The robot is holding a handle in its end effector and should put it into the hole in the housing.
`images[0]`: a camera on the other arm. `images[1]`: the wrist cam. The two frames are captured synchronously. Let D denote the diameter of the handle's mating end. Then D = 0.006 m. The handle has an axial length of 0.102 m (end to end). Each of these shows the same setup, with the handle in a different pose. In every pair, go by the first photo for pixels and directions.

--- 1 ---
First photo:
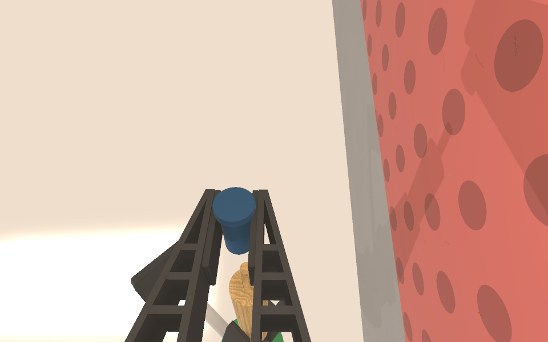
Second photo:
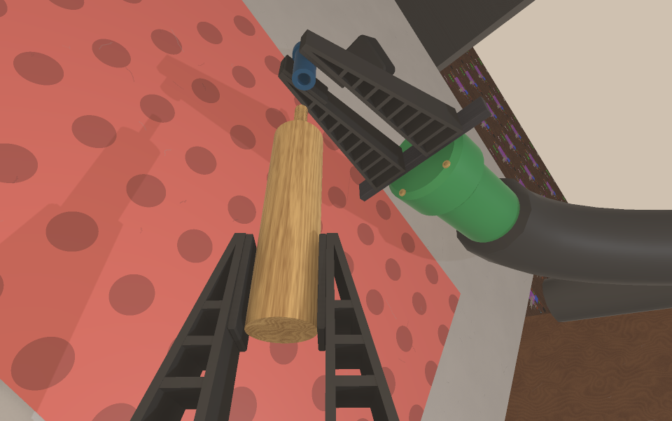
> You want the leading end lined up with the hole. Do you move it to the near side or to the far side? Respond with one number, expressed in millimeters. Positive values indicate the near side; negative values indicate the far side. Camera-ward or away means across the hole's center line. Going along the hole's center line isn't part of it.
-1.3
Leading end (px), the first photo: (246, 267)
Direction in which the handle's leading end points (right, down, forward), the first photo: [0.01, -0.69, -0.73]

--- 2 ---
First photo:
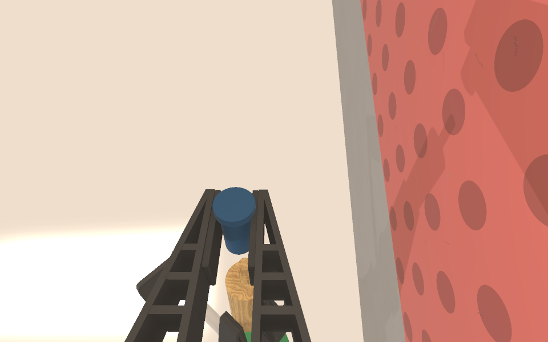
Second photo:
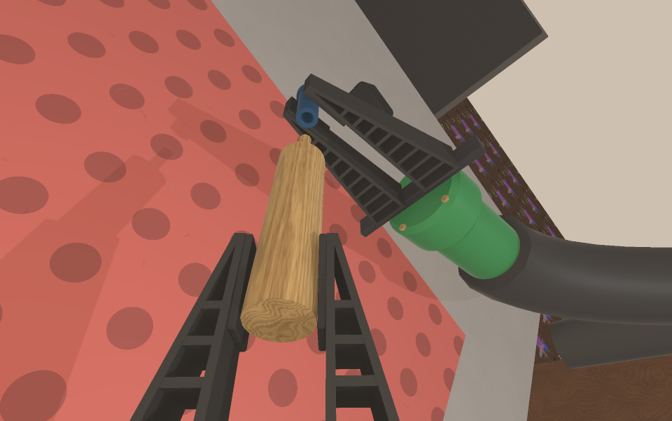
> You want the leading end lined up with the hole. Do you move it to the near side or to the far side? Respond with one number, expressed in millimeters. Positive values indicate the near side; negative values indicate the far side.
-1.1
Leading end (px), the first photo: (244, 263)
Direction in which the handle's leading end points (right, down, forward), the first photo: [0.07, -0.64, -0.76]

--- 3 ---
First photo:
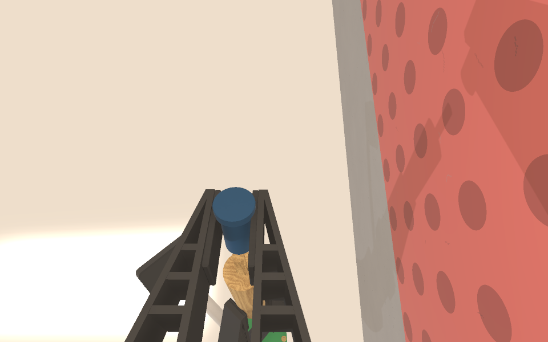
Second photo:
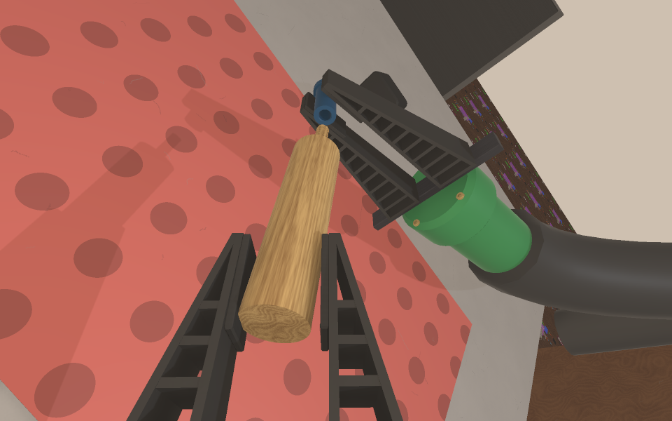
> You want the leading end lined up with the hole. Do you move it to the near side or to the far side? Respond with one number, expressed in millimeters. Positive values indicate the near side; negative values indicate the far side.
3.0
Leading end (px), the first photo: (238, 255)
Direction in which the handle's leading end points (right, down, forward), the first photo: [0.00, -0.60, -0.80]

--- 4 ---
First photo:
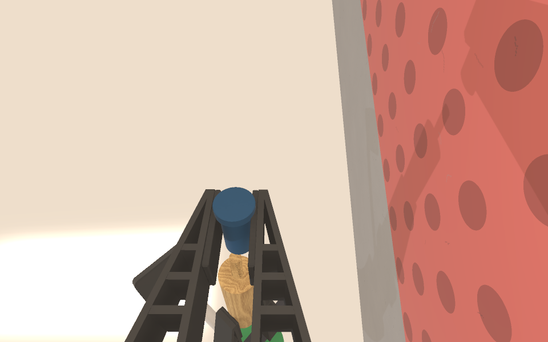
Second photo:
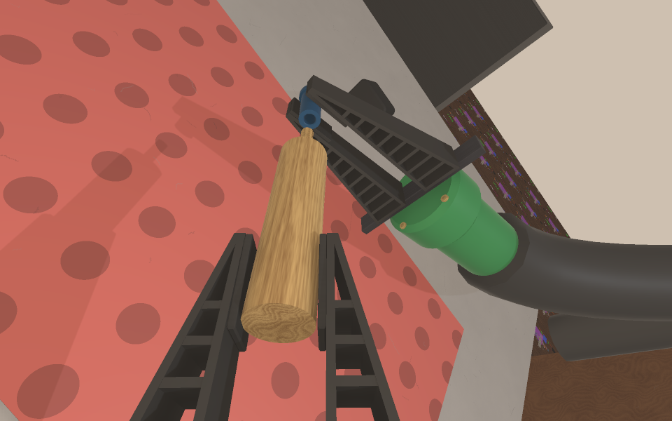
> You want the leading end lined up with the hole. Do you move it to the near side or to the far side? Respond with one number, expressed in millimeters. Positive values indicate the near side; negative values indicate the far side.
4.1
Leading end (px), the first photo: (235, 257)
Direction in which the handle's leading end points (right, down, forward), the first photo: [0.05, -0.65, -0.76]

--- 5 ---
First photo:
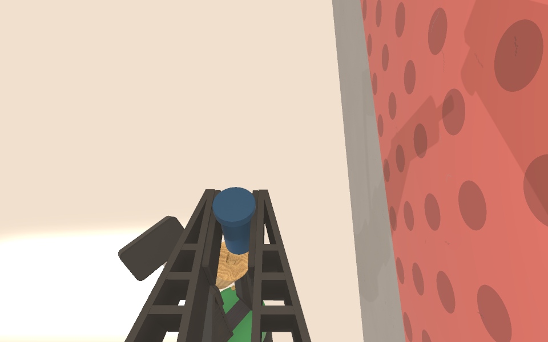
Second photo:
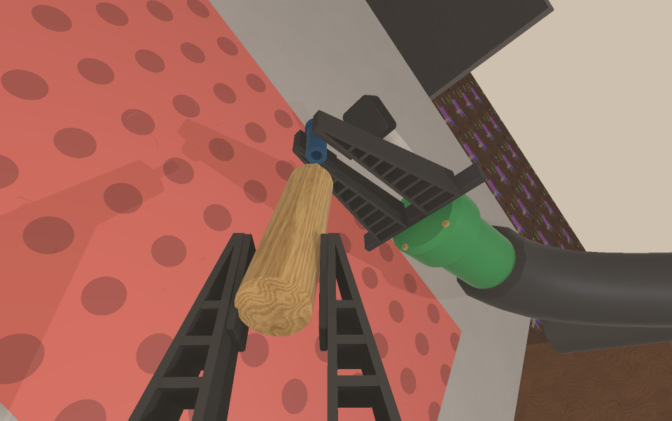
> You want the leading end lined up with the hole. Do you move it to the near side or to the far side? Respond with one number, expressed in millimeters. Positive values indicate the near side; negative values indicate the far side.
3.1
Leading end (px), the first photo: (235, 253)
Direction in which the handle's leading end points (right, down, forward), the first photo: [0.23, -0.43, -0.87]
